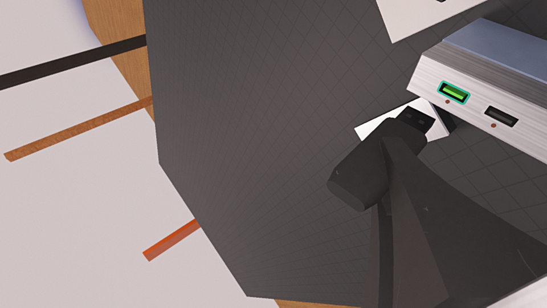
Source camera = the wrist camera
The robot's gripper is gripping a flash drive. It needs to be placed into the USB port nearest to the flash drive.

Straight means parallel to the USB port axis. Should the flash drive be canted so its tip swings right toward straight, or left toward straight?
Right

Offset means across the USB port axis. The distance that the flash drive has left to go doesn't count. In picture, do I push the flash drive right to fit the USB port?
No

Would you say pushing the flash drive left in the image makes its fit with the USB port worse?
No

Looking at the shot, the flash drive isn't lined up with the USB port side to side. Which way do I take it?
Left

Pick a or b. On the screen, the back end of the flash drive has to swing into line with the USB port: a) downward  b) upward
b

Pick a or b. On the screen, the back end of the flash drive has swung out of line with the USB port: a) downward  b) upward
a

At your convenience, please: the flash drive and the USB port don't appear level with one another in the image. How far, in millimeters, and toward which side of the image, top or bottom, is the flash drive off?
Toward the top, 6 mm

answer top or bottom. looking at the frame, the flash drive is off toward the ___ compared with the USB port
top
